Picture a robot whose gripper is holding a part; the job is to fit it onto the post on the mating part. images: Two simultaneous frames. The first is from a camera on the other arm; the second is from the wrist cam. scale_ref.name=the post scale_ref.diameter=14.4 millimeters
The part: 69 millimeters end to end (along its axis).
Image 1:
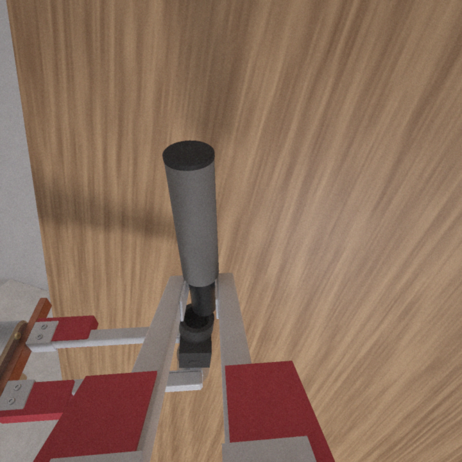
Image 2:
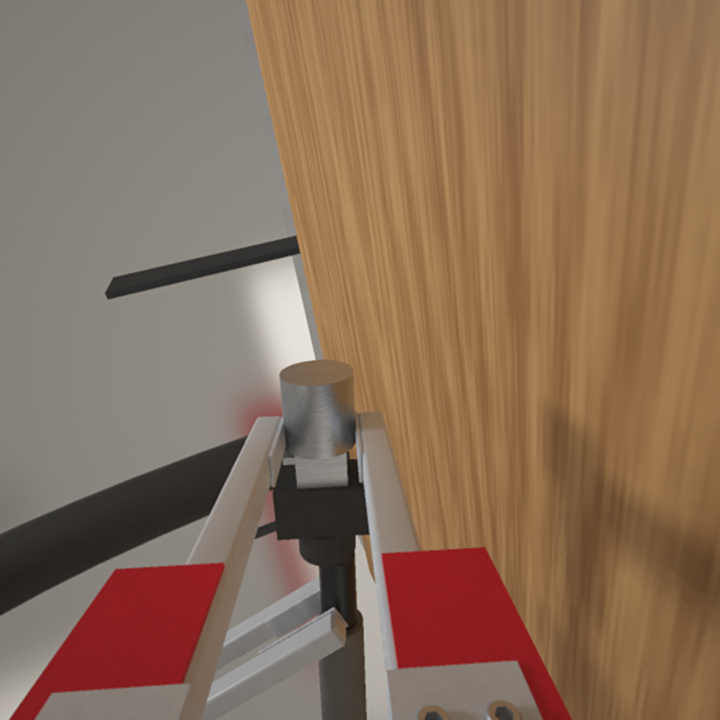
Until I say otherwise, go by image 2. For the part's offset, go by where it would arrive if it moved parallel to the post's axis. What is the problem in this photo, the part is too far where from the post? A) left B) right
A

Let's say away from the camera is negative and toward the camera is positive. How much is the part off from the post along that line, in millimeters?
+4.7 mm

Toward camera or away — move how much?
4.7 mm away from the camera.

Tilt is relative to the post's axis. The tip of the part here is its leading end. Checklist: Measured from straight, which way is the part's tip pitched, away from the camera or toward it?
The tip is pitched 6.4° away from the camera.

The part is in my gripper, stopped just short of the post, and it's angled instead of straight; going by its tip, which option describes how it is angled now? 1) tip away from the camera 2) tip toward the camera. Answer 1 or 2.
1
